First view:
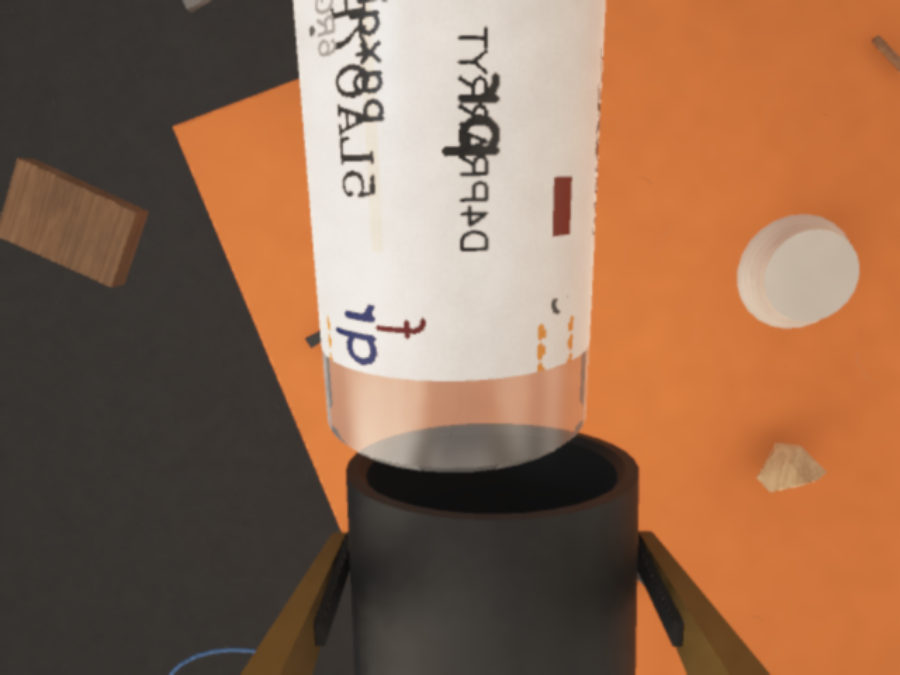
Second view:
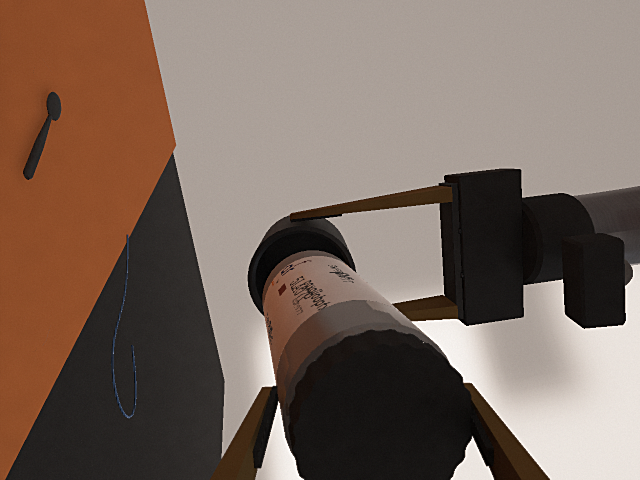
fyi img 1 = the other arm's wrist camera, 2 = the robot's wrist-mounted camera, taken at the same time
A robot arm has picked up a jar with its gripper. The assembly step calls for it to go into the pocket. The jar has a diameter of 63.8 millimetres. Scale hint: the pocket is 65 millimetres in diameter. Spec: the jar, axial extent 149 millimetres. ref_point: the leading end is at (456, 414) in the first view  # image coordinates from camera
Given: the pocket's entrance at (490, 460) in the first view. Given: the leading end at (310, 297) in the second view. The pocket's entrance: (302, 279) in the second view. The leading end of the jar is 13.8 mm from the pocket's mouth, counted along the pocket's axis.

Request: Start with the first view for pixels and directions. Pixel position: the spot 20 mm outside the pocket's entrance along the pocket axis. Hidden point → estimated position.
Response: (489, 385)

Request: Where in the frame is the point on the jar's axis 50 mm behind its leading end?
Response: (453, 213)

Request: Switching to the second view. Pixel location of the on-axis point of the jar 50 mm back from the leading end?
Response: (325, 323)

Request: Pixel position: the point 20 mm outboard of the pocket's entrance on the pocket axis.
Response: (301, 288)

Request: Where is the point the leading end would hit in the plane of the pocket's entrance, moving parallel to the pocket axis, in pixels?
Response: (310, 290)

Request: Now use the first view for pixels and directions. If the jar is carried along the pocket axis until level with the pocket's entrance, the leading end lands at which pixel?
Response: (457, 466)

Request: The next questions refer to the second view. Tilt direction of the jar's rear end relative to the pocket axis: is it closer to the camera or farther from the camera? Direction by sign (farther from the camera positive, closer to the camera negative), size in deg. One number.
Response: -2

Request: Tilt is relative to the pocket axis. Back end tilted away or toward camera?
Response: toward

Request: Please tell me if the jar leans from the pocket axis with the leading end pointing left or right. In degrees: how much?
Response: left, 9°

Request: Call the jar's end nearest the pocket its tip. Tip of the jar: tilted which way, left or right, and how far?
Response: 9° to the left

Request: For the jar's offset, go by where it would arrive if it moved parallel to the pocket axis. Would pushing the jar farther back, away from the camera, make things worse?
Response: Yes

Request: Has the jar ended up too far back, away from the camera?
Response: Yes

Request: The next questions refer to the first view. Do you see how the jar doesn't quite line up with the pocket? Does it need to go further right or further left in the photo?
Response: It needs to go further right.

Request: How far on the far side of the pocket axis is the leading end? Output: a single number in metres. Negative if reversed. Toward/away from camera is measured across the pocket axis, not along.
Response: -0.005

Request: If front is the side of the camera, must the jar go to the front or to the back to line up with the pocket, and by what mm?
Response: To the back, 5 mm.
